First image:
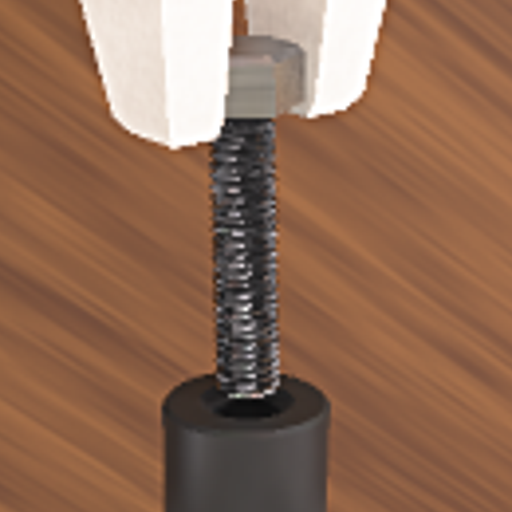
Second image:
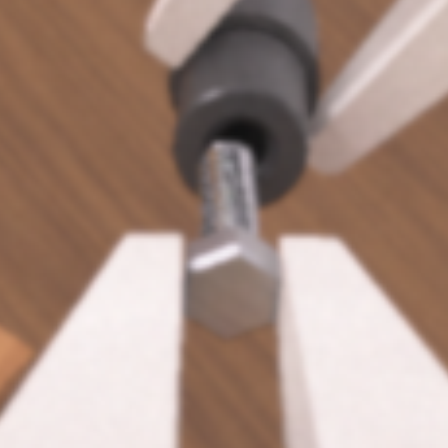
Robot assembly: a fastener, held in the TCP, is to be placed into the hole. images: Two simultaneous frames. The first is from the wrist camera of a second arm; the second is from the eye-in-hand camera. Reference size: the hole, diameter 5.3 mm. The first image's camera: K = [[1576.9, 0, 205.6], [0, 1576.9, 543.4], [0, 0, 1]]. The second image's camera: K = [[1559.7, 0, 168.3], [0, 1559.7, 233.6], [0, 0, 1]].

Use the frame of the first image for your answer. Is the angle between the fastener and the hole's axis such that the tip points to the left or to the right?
right
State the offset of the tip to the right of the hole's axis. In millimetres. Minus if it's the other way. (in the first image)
0
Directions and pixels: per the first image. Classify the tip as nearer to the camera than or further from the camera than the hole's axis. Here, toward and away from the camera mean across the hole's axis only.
further
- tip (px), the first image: [247, 387]
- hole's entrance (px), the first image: [246, 399]
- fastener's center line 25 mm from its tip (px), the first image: [240, 58]
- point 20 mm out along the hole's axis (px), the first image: [249, 138]
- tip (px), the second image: [227, 165]
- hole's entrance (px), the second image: [240, 151]
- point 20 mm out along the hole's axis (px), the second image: [234, 247]
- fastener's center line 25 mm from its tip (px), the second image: [231, 291]
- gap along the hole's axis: 0 mm
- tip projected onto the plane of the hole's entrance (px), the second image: [227, 164]
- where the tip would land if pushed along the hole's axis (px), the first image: [247, 390]
